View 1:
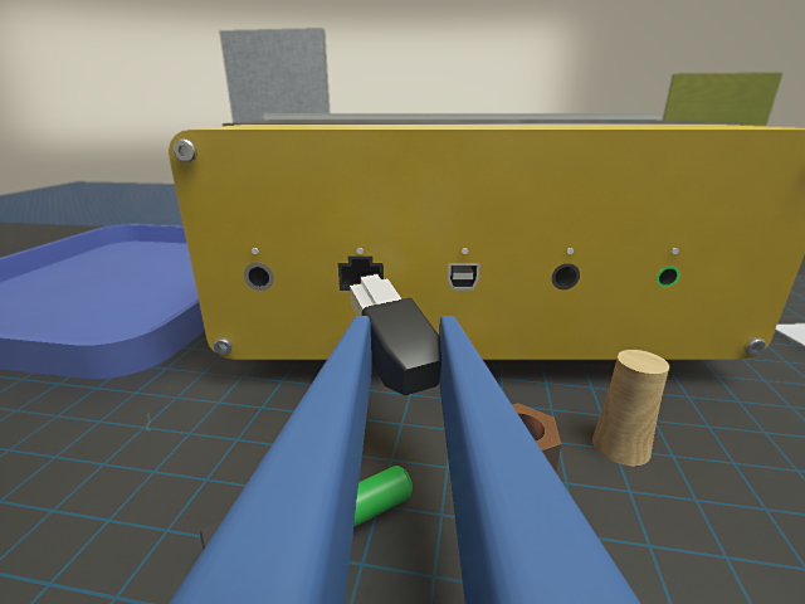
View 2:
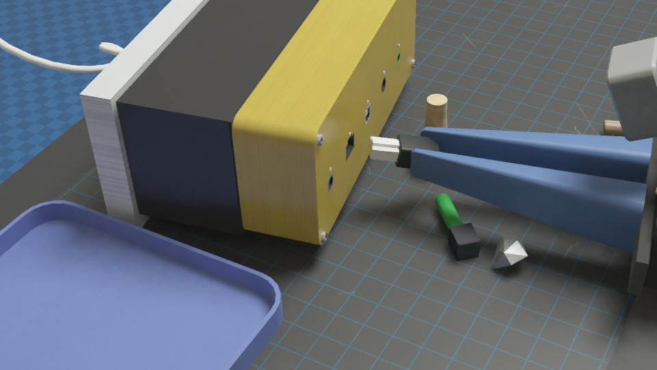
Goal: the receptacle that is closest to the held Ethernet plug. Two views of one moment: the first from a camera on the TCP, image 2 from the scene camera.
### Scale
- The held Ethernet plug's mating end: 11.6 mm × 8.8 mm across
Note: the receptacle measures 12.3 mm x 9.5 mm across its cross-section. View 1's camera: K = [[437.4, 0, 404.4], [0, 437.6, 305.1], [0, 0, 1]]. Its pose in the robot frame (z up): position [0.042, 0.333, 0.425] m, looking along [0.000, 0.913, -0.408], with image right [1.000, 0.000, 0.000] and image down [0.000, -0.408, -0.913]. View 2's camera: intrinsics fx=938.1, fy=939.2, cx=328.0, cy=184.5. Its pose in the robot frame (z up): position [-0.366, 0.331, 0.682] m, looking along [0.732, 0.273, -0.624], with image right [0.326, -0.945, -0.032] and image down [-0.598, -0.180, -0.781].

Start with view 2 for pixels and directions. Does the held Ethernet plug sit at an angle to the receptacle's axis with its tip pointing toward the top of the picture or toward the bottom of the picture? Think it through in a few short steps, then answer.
Tip at (370, 147)
20 mm back along its center line: (405, 151)
If it were straight, that would be at (405, 153)
The difference has a component of 2.5 px toward the top of the picture
At about 1.83 px/mm, that's 2.5 / 1.83 = 1.4 mm
Its tail end leans asin(1.4 / 20) = 4° that way, so its tip points toward the bottom of the picture
Answer: down
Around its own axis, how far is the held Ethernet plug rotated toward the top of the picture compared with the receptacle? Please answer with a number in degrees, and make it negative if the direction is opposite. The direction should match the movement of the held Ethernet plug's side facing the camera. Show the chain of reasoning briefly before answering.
Across its tip, its midline runs from (368, 153) to (372, 141)
Matched to the receptacle, that would run from (368, 153) to (372, 141)
So it's rolled about 0°
Answer: 0
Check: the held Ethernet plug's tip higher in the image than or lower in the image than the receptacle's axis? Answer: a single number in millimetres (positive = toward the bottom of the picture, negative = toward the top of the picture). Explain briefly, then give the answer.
Tip at (370, 147), receptacle at (350, 146)
Gap along the axis ≈ 10.7 mm
Pushed straight in, it lands at (351, 144)
Its miss has a component of 2.8 px toward the top of the picture
Scale that way ≈ 1.82 px/mm
Offset = 2.8 / 1.82 = 1.5 mm
Answer: -1.5
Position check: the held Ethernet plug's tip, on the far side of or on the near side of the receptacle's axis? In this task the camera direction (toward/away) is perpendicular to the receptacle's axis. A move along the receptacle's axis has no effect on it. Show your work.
View 2: tip at (370, 147), receptacle at (350, 146)
View 1: tip at (368, 291), receptacle at (361, 276)
Let g be the gap along the axis, d the offset away from view 2's camera, and s the offset downward in view 2
s ≈ -1.5 mm
In view 2 it looks 11.1 mm out along the axis: 0.97 g + 0.26 d = 11.1
In view 1 it looks 3.3 mm across the axis (right is positive): 0.93 d - 0.37 s = 3.3
Solving: g = 10.7 mm, d = 3.0 mm
Answer: far side
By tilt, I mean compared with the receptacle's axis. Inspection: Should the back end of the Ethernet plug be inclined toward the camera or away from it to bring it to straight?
The back end should be inclined 26° toward the camera.
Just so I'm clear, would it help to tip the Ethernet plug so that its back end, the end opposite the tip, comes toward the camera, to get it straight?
Yes
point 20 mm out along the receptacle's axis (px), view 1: (354, 301)
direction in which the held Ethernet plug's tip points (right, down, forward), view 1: [-0.39, -0.56, 0.73]
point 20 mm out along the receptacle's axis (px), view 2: (384, 153)
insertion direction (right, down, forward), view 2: [-0.94, -0.18, 0.27]
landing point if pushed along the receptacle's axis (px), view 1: (371, 278)
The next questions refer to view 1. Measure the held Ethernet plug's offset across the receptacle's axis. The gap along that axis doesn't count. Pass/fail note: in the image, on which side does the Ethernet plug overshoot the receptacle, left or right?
Right
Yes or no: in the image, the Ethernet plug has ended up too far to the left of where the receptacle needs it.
No
